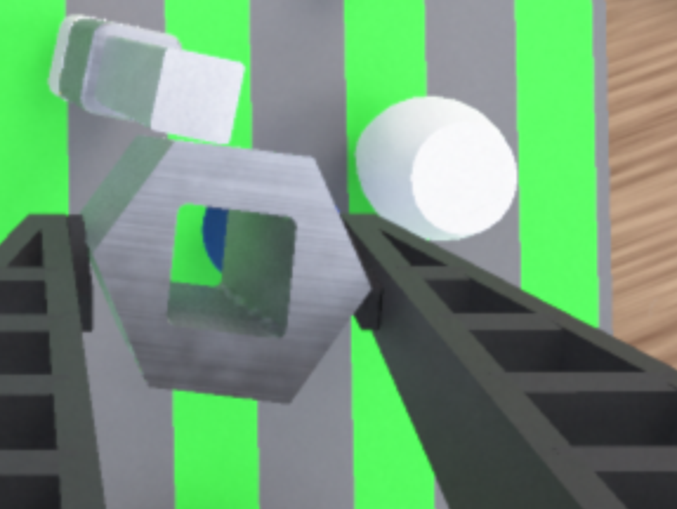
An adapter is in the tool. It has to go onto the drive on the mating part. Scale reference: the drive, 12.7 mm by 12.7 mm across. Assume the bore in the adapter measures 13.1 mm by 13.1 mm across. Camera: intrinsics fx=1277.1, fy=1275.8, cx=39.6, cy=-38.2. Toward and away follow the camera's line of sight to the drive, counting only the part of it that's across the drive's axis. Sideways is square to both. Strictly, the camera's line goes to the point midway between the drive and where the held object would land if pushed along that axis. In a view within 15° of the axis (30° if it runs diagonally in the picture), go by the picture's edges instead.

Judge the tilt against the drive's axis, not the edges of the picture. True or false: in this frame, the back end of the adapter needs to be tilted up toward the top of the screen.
False
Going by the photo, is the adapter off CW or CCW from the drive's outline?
It's off 4.5° CCW.
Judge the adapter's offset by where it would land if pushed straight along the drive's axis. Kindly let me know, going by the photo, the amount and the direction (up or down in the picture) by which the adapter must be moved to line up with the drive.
Up, 19 mm
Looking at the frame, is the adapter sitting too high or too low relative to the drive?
Too low
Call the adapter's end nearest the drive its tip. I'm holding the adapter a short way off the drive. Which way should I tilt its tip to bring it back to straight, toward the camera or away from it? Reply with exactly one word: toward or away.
toward
